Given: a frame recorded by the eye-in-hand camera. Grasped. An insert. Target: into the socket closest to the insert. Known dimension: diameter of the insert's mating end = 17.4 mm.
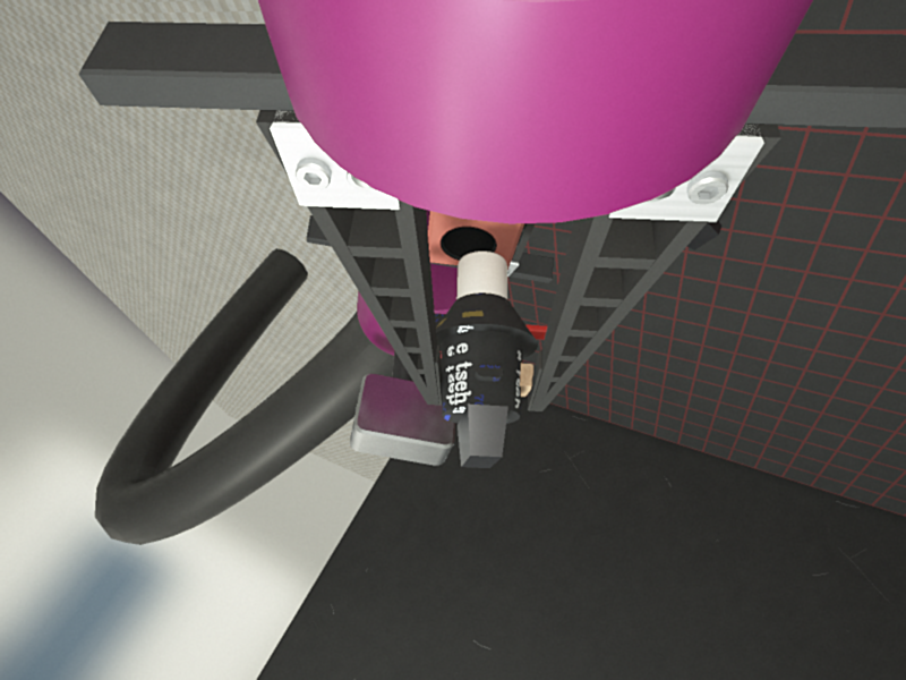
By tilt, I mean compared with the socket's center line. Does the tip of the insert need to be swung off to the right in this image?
Yes.

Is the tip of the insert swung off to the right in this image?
No.

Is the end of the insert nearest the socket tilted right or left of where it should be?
left

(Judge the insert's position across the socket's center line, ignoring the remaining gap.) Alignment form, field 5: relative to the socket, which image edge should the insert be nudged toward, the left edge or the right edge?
Left edge

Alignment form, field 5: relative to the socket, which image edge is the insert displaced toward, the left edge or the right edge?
Right edge

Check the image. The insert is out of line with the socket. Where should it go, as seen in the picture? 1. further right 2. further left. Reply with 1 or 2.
2

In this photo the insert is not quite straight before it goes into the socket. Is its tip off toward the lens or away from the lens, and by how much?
Toward the lens, 6°

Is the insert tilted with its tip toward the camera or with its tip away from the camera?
It's tilted 6° with its tip toward the camera.

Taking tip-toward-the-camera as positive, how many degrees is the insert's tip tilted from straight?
6 degrees

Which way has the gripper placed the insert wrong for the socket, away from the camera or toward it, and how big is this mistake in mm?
Away from the camera, 5.5 mm.
